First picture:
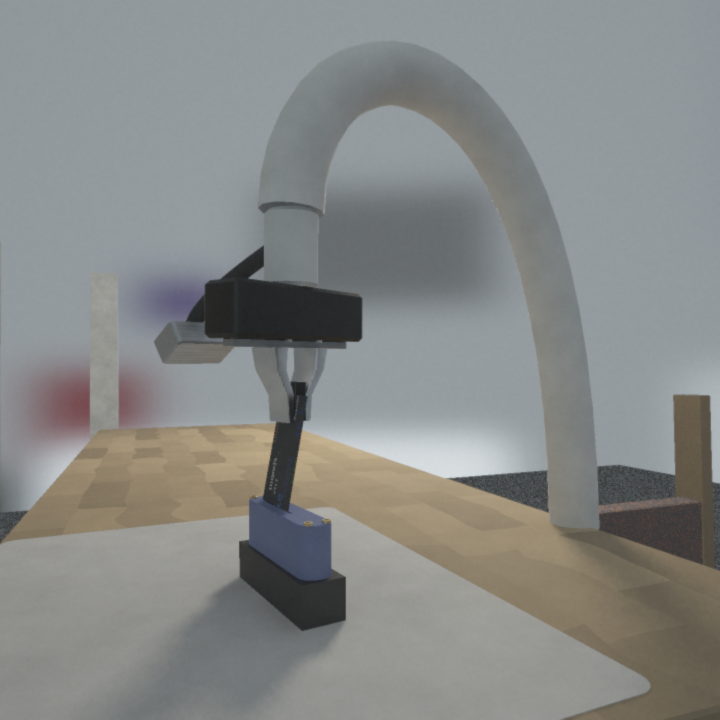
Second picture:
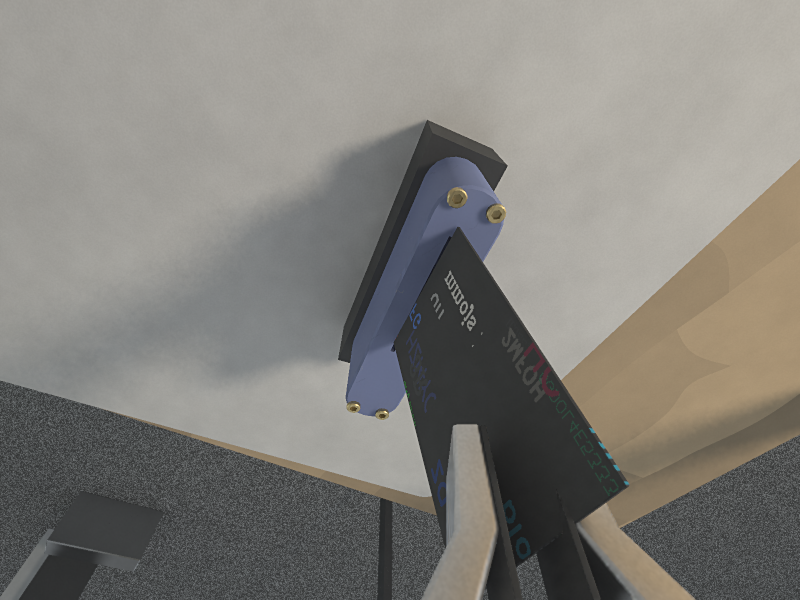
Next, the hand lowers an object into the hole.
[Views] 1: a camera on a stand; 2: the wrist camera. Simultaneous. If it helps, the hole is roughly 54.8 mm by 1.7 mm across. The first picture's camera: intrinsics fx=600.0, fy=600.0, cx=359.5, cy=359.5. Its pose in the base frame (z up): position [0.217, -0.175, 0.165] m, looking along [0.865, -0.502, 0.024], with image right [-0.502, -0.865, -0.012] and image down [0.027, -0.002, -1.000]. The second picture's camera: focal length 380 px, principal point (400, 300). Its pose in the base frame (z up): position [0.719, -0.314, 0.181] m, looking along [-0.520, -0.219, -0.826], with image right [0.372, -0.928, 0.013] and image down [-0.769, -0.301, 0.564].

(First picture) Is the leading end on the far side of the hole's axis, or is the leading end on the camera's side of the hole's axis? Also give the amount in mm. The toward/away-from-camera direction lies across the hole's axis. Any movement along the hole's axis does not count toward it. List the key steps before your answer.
The first picture: leading end at (274, 505), hole at (277, 506)
The second picture: leading end at (423, 290), hole at (418, 300)
Let g be the gap along the axis, d the offset away from the first picture's camera, and s the offset to the right in the first picture
s ≈ -2.0 mm
In the first picture it looks 1.0 mm out along the axis: 0.98 g + 0.21 d = 1.0
In the second picture it looks 1.9 mm across the axis (right is positive): 0.77 d + 0.64 s = 1.9
Solving: g = 0.1 mm, d = 4.1 mm
So: Far side, 4.1 mm
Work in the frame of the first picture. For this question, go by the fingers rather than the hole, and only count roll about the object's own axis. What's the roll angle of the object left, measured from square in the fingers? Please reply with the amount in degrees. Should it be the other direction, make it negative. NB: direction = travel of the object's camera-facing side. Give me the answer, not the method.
+24
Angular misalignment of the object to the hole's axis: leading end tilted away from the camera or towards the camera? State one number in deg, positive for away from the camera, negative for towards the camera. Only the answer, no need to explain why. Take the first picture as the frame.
-4
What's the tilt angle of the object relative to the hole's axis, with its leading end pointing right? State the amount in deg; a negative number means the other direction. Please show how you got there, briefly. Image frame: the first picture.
Leading end at (274, 505)
50 mm back along its center line: (285, 440)
If it were straight, that would be at (274, 440)
The difference has a component of 11.7 px right
At about 1.3 px/mm, that's 11.7 / 1.3 = 9.0 mm
Its back end leans asin(9.0 / 50) = 10° that way, so its leading end points left
So: -10
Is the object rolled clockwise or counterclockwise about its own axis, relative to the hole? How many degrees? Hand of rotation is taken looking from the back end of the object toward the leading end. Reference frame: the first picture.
Clockwise, 2 deg
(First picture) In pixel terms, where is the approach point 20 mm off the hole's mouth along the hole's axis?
(277, 480)
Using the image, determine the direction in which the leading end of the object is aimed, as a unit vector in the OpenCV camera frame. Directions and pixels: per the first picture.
[-0.16, 0.98, -0.12]
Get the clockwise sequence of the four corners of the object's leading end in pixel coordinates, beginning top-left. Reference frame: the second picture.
(455, 229), (457, 230), (396, 340), (394, 339)
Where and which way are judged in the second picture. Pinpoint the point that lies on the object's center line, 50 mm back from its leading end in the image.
(467, 403)
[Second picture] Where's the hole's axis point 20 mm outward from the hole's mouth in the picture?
(422, 334)
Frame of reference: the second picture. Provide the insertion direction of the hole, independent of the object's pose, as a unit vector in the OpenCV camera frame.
[-0.01, -0.56, 0.83]
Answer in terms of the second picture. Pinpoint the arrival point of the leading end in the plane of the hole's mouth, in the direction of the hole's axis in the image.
(423, 289)
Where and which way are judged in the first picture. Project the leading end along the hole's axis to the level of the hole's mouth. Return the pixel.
(274, 505)
